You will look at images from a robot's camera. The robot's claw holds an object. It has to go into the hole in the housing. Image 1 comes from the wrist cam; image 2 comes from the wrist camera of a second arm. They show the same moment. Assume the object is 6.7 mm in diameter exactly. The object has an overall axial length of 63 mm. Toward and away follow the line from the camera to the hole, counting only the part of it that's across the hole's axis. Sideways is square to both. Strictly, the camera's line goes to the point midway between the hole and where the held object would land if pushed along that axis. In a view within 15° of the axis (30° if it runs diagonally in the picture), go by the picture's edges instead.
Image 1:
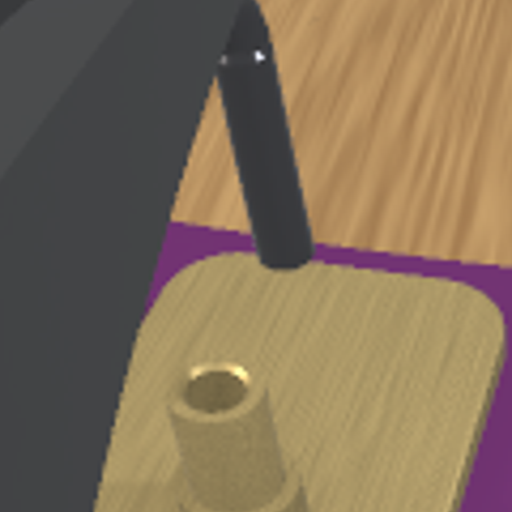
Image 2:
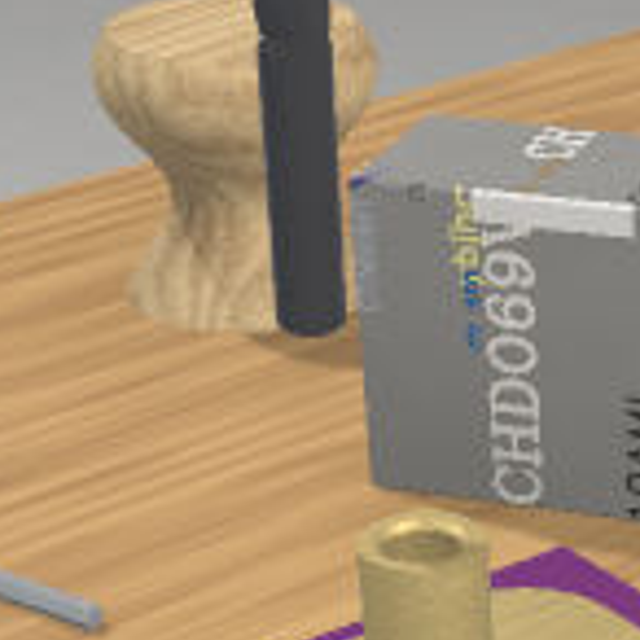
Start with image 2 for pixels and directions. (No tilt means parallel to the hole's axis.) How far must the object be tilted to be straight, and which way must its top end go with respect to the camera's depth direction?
4 degrees, top end away from the camera
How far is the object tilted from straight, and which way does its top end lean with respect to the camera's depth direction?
4 degrees, top end toward the camera
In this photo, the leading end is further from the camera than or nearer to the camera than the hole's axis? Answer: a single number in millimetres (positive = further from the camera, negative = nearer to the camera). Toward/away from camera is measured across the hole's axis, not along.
7.6
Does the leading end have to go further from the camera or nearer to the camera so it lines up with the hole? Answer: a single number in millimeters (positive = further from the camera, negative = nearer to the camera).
-7.6
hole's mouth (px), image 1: (214,387)
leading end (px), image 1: (287,257)
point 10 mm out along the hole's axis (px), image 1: (200,326)
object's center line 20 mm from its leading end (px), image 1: (254,110)
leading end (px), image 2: (311,325)
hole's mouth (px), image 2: (422,540)
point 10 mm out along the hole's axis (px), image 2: (416,447)
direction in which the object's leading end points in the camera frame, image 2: [-0.05, 0.82, 0.56]
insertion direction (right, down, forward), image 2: [-0.01, 0.86, 0.51]
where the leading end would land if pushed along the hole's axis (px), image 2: (328,511)
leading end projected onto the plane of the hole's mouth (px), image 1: (309,382)
